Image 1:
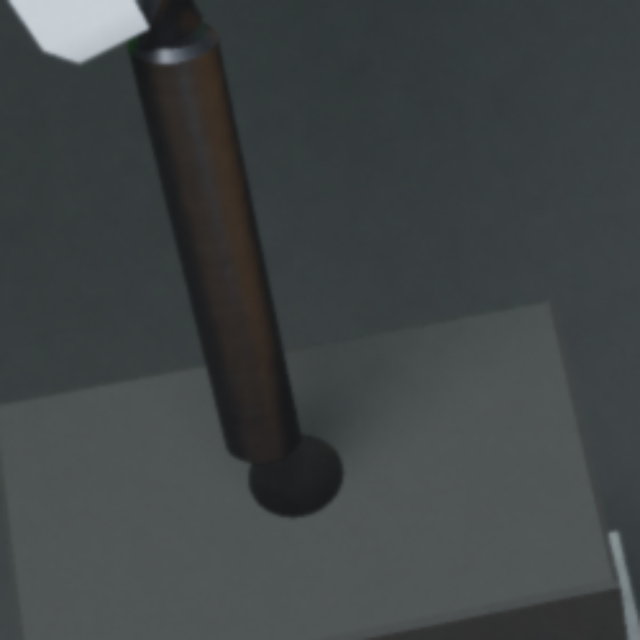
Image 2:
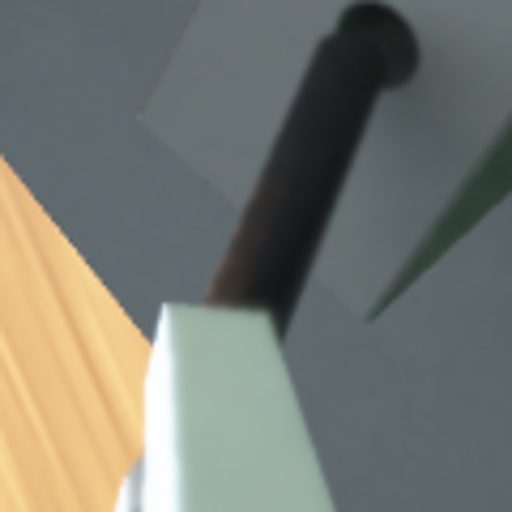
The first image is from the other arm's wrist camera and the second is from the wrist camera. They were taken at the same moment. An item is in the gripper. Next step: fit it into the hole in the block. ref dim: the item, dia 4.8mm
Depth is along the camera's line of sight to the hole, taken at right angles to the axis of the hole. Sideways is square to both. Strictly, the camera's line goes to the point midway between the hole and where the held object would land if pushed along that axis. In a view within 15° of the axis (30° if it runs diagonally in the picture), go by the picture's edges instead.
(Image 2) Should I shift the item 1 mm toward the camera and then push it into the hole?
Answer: Not yet. That move goes the wrong way. Swing the item's back end 21° up in the image, pivoting on its leading end. Move the item 1 mm away from the camera. Then slide it straight in.
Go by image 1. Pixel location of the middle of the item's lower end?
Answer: [264, 445]
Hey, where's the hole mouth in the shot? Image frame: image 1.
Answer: [295, 475]
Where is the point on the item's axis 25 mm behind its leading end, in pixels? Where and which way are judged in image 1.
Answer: [180, 74]
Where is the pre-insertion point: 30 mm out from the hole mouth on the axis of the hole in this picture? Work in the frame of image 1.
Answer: [167, 175]
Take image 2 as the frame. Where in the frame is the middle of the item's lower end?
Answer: [353, 56]
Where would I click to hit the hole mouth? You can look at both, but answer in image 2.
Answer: [377, 45]
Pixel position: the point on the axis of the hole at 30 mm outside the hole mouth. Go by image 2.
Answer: [92, 249]
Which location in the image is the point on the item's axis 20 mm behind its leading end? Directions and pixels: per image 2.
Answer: [259, 281]
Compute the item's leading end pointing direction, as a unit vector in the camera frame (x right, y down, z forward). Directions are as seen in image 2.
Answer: [0.39, -0.67, 0.63]
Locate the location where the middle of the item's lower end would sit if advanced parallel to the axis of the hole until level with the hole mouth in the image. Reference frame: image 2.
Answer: [384, 34]
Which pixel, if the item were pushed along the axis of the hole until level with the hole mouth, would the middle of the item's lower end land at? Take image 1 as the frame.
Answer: [279, 478]
